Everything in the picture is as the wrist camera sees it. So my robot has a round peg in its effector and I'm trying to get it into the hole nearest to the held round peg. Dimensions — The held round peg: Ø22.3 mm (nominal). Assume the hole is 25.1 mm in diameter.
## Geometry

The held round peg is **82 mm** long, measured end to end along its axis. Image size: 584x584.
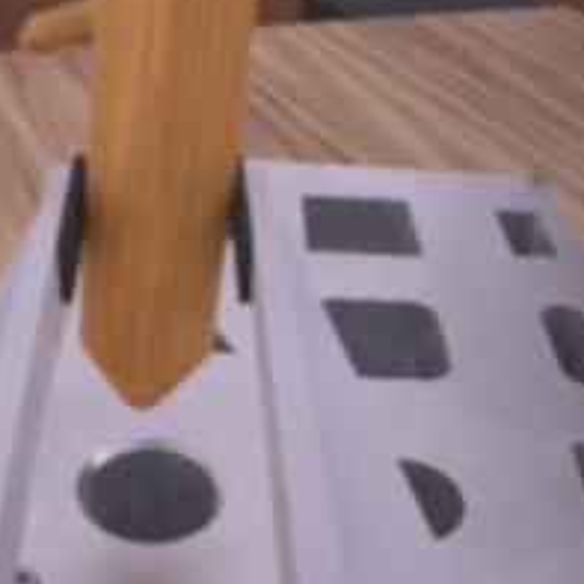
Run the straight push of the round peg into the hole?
No. Swing the round peg's upper end 3.2° to the left, pivoting on its bottom. Shift the round peg 2.0 mm to the right. Then slide it straight in.
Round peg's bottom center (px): x=141, y=397
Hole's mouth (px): x=151, y=488
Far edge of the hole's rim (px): x=151, y=443
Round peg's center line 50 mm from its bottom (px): x=163, y=135
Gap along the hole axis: 22.1 mm
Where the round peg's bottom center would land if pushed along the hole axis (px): x=140, y=485
